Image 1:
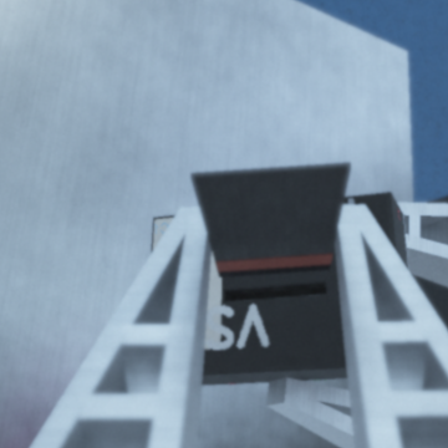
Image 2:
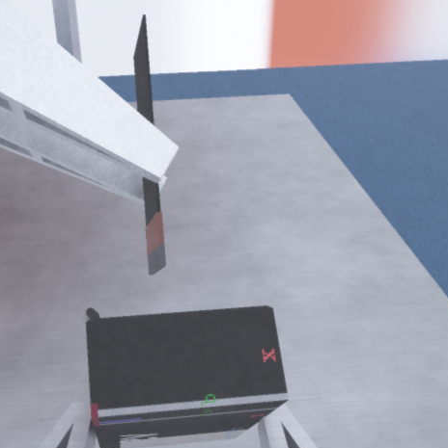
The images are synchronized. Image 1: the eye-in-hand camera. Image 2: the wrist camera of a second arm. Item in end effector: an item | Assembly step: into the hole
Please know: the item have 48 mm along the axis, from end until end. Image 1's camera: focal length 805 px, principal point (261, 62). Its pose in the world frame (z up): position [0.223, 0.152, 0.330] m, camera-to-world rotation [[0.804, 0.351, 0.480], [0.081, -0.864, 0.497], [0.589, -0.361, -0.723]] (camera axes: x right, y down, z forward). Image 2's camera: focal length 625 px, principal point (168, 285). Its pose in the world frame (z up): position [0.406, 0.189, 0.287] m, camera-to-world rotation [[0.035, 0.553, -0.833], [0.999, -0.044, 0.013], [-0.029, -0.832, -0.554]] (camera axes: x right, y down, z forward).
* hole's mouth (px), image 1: (273, 291)
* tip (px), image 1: (274, 271)
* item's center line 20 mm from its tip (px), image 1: (273, 237)
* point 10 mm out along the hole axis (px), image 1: (256, 280)
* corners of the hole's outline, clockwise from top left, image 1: (224, 290), (325, 282), (325, 293), (223, 301)
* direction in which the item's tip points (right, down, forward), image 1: [0.02, 0.47, 0.88]
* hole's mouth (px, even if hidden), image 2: (161, 347)
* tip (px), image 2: (156, 270)
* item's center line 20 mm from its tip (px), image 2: (149, 171)
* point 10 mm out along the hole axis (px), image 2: (157, 300)
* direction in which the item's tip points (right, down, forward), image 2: [0.08, 0.99, -0.06]
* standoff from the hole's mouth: 14.5 mm
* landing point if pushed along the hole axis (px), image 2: (164, 341)
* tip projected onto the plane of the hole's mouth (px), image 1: (297, 289)
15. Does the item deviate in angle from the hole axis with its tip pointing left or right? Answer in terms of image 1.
left
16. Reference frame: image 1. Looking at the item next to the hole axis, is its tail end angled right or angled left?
right
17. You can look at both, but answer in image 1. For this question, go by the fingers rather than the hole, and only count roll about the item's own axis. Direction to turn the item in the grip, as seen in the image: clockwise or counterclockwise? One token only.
clockwise
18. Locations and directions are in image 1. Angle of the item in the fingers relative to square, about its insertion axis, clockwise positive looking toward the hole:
-3°
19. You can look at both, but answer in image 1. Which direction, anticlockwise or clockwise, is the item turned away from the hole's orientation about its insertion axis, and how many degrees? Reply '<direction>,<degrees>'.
anticlockwise,3
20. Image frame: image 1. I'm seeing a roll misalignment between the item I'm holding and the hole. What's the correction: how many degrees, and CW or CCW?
3° CW
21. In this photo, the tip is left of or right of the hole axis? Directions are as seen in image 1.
right
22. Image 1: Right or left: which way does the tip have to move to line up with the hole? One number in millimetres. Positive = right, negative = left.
-4.6
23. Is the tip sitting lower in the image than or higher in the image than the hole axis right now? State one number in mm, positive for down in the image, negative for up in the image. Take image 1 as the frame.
-0.2
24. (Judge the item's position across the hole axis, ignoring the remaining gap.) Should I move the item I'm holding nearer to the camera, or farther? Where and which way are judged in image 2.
I should move it farther.
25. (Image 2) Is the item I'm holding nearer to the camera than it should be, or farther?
It's nearer than it should be.
